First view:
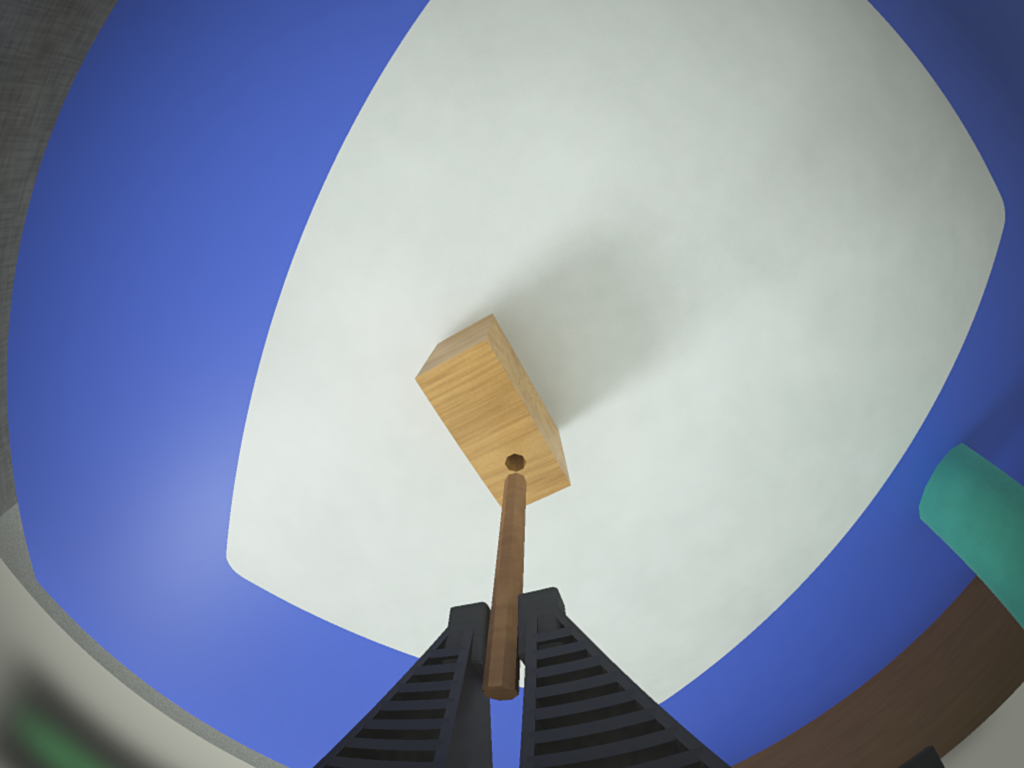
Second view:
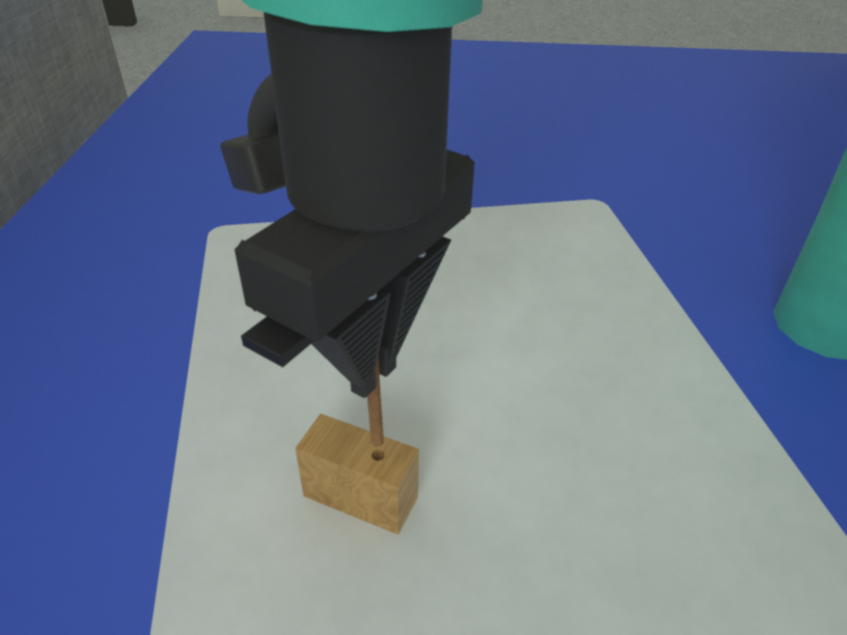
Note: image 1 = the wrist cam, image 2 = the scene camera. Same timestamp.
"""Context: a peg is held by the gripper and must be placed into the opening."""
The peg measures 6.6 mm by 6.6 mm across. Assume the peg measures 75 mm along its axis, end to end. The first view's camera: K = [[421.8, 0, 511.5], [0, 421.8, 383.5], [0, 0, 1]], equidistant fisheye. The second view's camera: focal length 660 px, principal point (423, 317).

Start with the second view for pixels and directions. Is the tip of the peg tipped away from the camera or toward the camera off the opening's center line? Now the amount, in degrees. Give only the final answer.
away, 3 deg
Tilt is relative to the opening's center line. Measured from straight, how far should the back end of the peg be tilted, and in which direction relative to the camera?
3°, away from the camera
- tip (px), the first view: (515, 481)
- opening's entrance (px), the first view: (515, 462)
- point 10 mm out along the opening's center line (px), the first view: (515, 478)
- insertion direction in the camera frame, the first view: [0.00, -0.34, 0.94]
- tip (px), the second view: (377, 441)
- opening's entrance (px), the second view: (378, 455)
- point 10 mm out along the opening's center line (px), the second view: (377, 443)
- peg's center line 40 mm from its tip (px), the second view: (373, 392)
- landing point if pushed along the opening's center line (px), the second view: (378, 455)
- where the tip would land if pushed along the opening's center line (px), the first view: (515, 463)
